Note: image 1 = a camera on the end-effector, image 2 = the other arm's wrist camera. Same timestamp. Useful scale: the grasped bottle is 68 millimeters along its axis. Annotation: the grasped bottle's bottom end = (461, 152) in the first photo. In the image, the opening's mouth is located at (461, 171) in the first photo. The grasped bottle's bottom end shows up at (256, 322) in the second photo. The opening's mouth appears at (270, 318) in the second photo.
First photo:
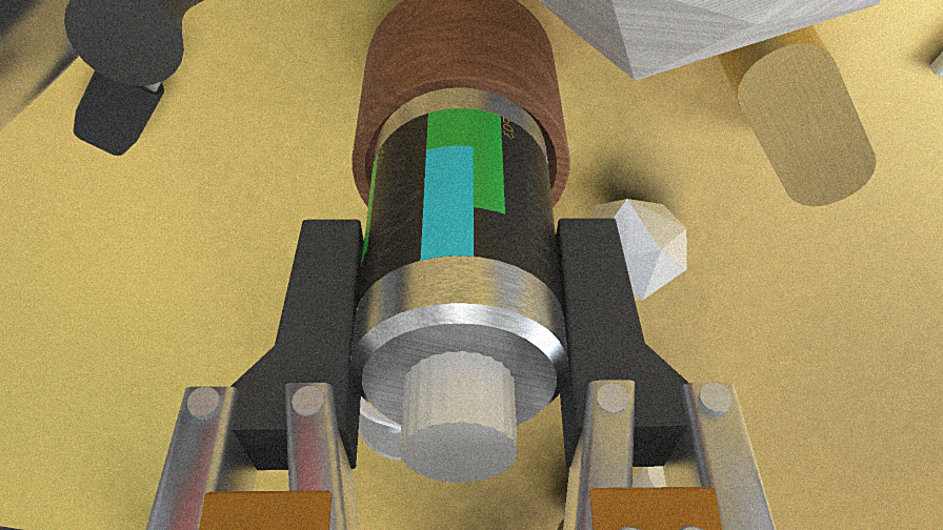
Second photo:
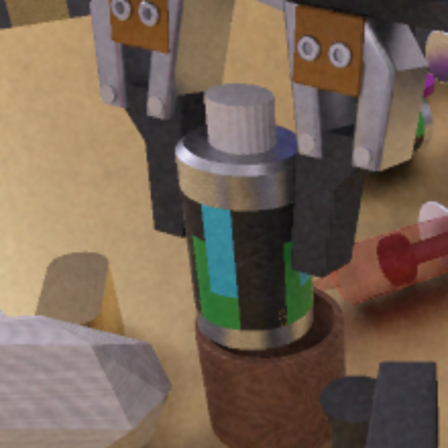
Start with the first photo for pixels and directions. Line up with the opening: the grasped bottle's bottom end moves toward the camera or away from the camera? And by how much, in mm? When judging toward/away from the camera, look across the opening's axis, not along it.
away, 7.2 mm

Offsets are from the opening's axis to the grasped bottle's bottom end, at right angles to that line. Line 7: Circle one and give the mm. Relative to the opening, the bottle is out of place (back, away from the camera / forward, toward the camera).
Forward, toward the camera, 7.2 mm

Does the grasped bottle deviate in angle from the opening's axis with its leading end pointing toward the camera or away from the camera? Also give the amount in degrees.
toward, 2 degrees

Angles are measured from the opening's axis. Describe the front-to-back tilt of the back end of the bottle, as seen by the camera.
Leaning away from the camera

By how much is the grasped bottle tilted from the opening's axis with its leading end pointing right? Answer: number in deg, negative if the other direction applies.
1

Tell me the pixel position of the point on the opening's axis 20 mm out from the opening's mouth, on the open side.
(461, 236)

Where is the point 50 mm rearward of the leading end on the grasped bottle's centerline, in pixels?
(459, 353)

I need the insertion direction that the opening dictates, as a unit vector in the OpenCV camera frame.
[-0.01, -0.70, 0.71]

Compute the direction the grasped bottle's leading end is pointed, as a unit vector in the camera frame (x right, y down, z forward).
[0.00, -0.73, 0.68]

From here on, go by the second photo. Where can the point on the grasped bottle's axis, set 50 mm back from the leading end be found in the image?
(244, 163)

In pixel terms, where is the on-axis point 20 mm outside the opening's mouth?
(264, 262)

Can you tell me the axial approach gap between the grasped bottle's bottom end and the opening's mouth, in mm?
3.1 mm

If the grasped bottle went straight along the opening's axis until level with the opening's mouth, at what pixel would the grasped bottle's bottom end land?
(257, 330)

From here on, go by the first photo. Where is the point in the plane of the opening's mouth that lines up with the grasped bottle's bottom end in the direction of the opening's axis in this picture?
(460, 143)

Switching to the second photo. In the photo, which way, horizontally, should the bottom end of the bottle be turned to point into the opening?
Right
